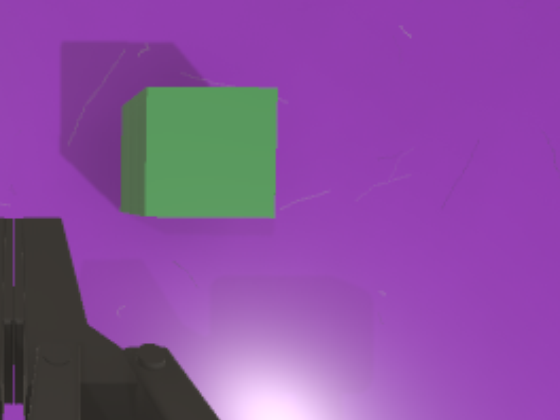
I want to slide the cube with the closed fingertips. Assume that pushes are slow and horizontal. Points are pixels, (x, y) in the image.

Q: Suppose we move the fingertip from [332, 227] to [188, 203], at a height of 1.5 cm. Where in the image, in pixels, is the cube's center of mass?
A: [190, 156]

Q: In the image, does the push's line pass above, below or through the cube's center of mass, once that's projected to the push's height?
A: Below it

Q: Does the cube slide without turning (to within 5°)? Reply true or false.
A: false
